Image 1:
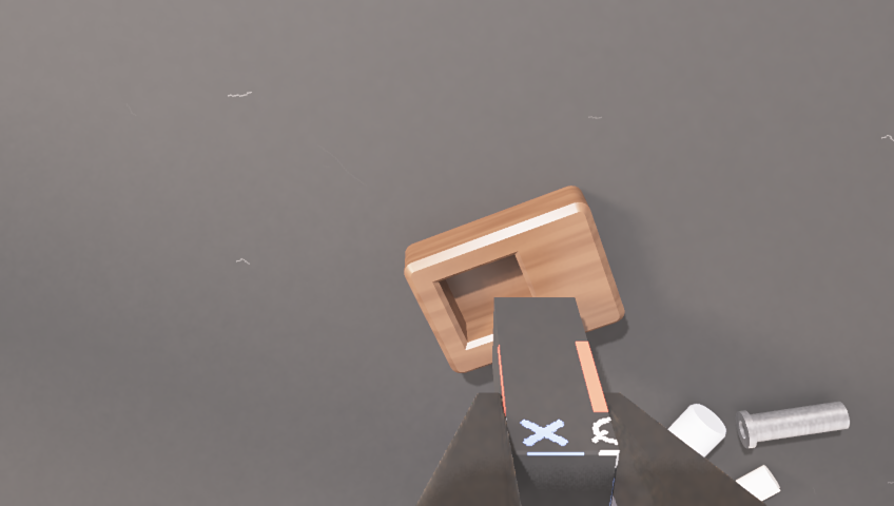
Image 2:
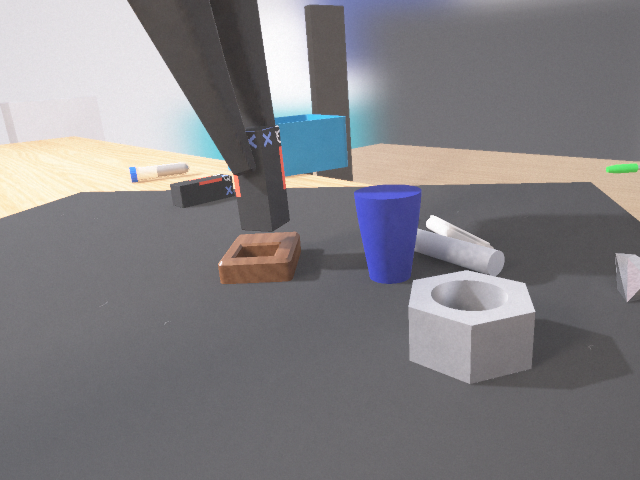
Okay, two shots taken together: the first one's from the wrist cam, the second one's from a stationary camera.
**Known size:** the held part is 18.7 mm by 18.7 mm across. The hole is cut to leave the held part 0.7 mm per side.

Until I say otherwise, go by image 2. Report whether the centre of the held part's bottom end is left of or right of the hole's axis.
right

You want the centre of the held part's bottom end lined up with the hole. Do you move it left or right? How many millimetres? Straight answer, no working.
left, 6.1 mm

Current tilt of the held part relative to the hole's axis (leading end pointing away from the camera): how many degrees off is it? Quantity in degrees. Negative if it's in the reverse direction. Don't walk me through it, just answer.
1

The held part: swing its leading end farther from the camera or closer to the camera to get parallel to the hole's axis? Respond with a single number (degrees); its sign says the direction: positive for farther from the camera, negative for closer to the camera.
-1

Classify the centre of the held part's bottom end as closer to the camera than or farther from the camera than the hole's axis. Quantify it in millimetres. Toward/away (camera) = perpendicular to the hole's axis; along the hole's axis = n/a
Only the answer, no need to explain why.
farther, 6.9 mm

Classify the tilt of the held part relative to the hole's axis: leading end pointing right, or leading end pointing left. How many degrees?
right, 1°

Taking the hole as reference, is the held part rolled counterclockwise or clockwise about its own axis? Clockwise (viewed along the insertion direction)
clockwise
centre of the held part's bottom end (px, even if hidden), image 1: (532, 329)
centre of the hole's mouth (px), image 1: (490, 302)
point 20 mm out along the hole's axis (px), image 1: (497, 350)
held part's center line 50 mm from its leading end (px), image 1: (560, 489)
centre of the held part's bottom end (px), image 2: (266, 225)
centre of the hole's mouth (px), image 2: (257, 249)
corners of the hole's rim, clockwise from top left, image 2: (242, 244), (278, 242), (273, 255), (233, 257)
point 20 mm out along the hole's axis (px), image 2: (252, 212)
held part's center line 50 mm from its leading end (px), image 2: (253, 129)
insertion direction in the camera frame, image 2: [0.07, 0.95, 0.31]
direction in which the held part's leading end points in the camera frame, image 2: [0.09, 0.94, 0.33]
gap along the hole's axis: 10.4 mm
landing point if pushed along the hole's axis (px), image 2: (268, 244)
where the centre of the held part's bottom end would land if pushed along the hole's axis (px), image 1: (526, 306)
